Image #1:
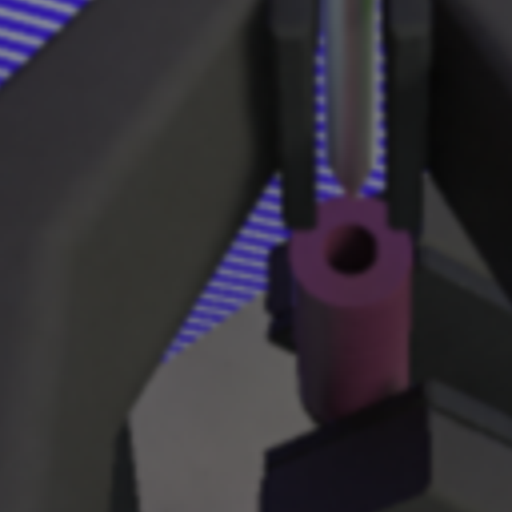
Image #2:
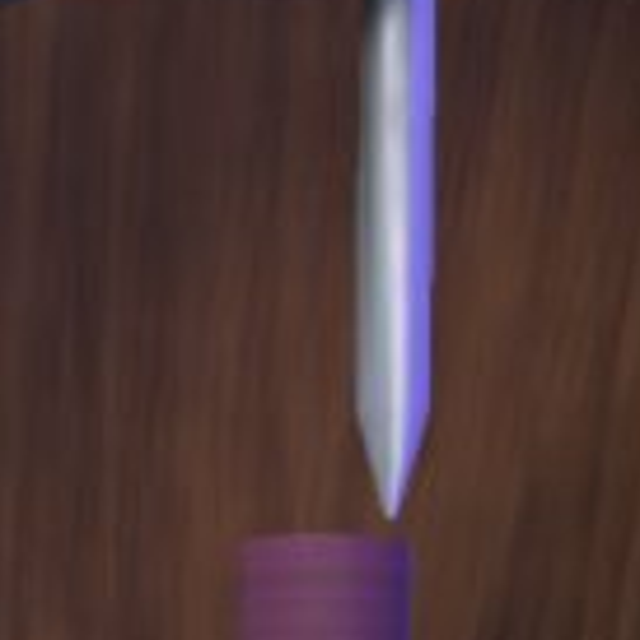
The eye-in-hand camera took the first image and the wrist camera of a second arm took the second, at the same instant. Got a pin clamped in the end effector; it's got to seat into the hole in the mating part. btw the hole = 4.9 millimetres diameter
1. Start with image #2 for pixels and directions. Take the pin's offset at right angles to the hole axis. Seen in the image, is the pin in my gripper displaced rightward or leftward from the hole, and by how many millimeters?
Rightward, 3.9 mm
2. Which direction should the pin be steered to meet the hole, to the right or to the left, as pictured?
It should be steered to the left.
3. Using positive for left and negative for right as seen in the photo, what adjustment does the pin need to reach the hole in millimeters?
+3.9 mm
